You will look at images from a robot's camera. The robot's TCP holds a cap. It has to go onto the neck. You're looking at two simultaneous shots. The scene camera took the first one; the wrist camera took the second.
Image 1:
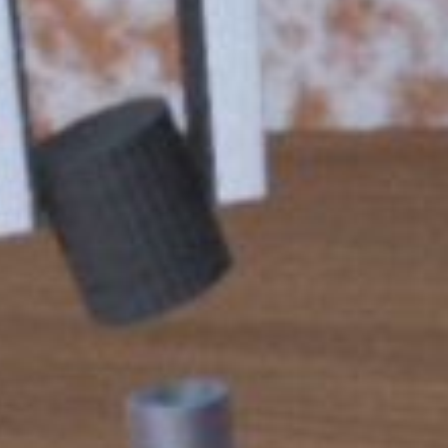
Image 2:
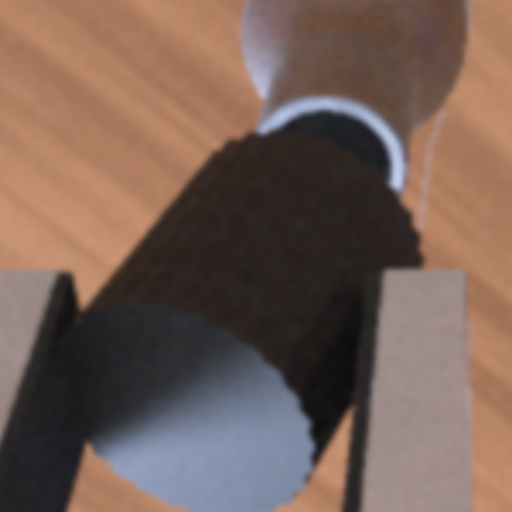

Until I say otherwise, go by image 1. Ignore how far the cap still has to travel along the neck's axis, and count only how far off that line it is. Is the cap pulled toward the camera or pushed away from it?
pushed
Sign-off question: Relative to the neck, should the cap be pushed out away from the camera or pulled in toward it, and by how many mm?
In toward the camera, 2 mm
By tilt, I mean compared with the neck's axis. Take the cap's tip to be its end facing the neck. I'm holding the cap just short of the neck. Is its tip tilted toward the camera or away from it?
Away from the camera.
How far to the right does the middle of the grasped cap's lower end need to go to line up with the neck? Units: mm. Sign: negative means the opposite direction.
0
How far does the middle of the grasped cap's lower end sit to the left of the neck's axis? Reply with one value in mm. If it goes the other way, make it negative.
0
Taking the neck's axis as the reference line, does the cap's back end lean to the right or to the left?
Left
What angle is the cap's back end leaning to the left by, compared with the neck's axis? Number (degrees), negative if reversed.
16
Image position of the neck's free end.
x=176, y=393
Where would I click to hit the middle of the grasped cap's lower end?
x=161, y=288
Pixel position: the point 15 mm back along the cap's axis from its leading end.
x=120, y=194
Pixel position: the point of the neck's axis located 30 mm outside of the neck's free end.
x=153, y=185
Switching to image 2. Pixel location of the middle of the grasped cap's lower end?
x=307, y=235
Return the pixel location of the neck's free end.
x=328, y=167
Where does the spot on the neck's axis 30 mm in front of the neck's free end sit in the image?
x=292, y=350
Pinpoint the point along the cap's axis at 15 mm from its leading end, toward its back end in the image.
x=235, y=339
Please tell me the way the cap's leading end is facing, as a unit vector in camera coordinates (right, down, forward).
[0.30, -0.60, 0.74]
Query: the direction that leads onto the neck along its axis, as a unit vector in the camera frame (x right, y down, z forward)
[0.01, -0.56, 0.83]
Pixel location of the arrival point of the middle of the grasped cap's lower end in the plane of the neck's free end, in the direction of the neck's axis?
x=325, y=151
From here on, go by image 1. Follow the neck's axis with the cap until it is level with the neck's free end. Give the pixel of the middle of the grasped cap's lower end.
x=172, y=390
